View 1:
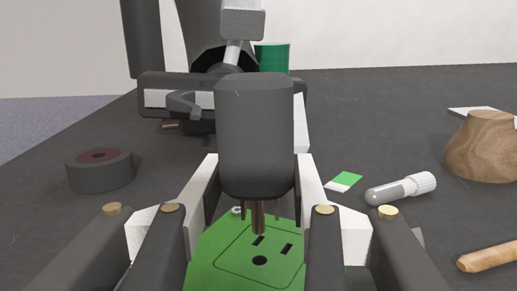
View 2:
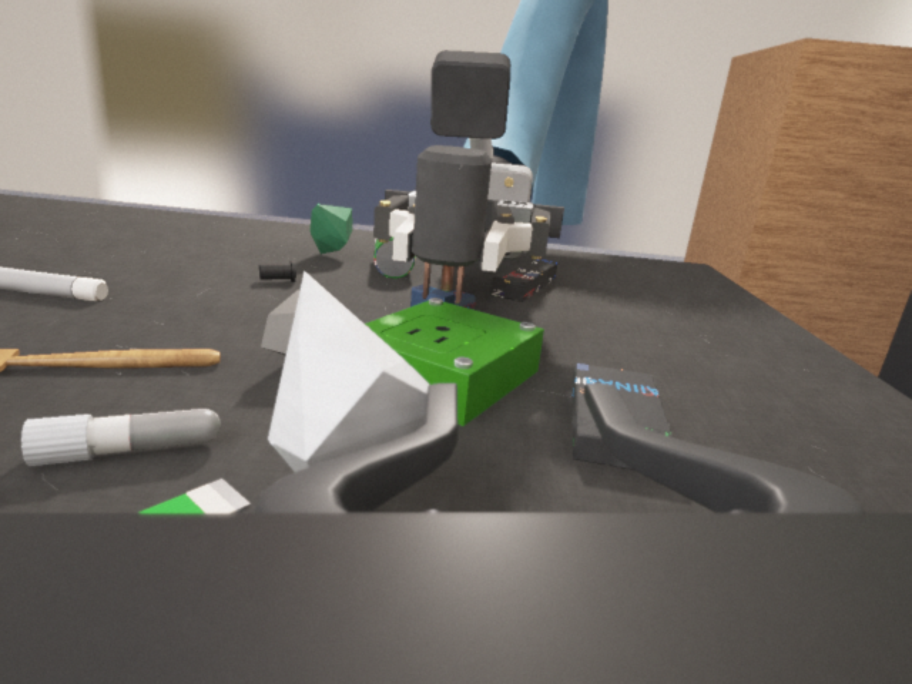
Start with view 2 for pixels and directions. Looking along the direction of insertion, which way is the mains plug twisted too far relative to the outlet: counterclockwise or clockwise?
counterclockwise

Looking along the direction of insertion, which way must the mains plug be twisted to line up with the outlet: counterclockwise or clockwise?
clockwise

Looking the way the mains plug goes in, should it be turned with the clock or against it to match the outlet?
With it

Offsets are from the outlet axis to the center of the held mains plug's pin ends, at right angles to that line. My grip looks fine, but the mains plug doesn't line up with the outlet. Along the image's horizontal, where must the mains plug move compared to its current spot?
To the left of it.

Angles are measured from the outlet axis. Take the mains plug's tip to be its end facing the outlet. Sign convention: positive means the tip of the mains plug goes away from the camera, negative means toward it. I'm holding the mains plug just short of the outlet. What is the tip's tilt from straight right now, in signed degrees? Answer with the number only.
3

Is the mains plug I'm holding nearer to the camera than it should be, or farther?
It's farther than it should be.

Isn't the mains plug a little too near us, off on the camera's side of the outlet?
No

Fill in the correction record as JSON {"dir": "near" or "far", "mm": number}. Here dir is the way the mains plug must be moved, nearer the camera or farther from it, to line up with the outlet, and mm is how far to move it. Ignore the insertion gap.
{"dir": "near", "mm": 3}
